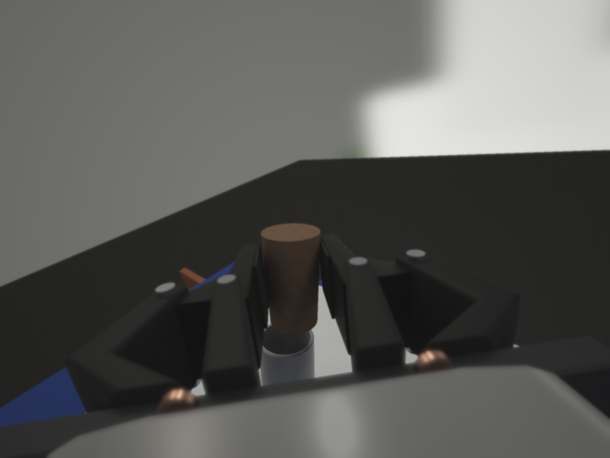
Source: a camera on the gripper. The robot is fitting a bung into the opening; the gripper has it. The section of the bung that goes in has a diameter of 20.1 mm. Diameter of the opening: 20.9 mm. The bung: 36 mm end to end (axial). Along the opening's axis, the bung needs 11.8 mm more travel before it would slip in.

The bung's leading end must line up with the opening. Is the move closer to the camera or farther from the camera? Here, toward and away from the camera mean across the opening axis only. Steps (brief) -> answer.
Leading end at (294, 319), opening at (285, 336)
Gap along the axis ≈ 11.8 mm
Pushed straight in, it lands at (295, 343)
Its miss has a component of 7.9 px closer to the camera
Scale that way ≈ 1.63 px/mm
Offset = 7.9 / 1.63 = 4.8 mm
Final answer: Farther
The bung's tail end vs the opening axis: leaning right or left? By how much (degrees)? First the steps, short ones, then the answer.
Leading end at (294, 319)
30 mm back along its center line: (291, 248)
If it were straight, that would be at (291, 248)
The difference has a component of 0.0 px left
At about 2.73 px/mm, that's 0.0 / 2.73 = 0.0 mm
Its tail end leans asin(0.0 / 30) = 0° that way
Final answer: 0°
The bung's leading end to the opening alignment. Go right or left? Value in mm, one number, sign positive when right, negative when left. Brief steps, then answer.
Leading end at (294, 319), opening at (285, 336)
Gap along the axis ≈ 11.8 mm
Pushed straight in, it lands at (295, 343)
Its miss has a component of 8.7 px right
Scale that way ≈ 2.4 px/mm
Offset = 8.7 / 2.4 = 3.6 mm
Final answer: -3.6
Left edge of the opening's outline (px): (261, 338)
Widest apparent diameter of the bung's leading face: 47 px
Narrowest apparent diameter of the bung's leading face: 28 px
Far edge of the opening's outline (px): (285, 321)
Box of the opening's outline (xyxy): [261, 321, 310, 354]
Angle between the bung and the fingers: 90°
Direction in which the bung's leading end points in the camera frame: [0.03, 0.96, 0.29]
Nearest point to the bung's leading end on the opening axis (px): (284, 312)
